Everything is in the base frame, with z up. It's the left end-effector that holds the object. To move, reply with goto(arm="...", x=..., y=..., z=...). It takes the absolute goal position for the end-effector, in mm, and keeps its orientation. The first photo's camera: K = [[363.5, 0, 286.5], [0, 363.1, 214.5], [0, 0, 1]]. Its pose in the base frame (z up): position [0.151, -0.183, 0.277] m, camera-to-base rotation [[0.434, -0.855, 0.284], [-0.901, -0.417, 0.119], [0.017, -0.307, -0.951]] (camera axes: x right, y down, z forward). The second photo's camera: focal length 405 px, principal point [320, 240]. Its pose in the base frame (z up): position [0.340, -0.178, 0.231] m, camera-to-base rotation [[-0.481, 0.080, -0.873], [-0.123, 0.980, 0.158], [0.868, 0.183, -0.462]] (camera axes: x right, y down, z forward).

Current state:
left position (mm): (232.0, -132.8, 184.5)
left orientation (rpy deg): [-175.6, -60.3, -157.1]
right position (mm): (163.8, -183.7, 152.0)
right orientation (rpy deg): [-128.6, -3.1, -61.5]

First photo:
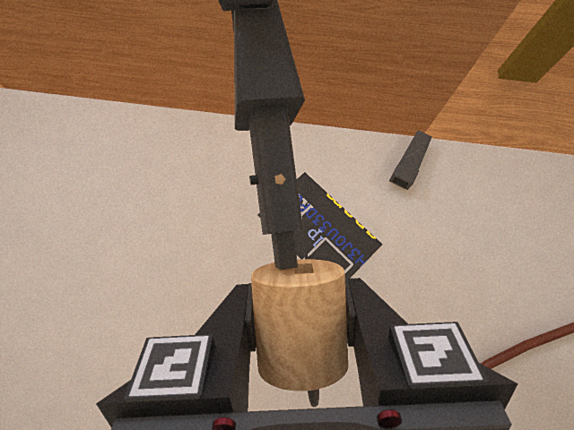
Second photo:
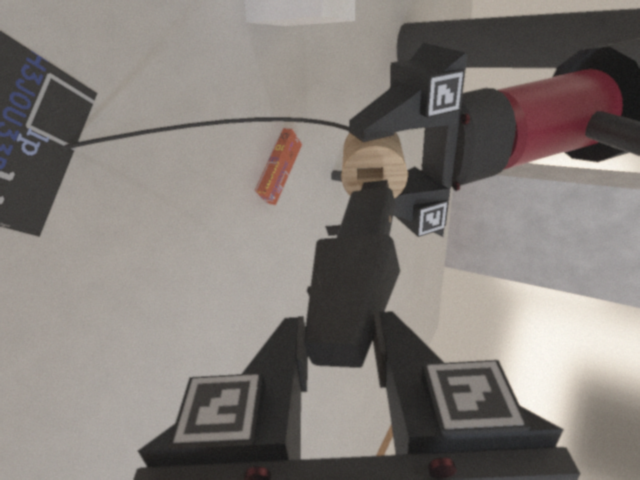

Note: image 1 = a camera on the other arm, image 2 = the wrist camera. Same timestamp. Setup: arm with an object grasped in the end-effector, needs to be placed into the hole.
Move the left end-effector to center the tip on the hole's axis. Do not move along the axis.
goto(arm="left", x=235.7, y=-137.1, z=182.3)
